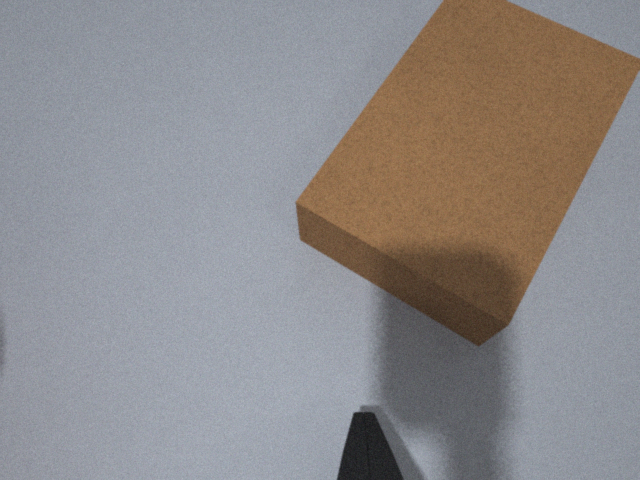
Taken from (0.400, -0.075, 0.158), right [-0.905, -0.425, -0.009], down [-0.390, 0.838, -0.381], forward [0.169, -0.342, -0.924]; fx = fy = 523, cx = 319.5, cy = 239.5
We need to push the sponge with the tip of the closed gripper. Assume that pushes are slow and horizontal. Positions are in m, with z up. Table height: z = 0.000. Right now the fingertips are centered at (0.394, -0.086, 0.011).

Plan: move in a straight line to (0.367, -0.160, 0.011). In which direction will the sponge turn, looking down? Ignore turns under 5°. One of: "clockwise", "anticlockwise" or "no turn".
anticlockwise
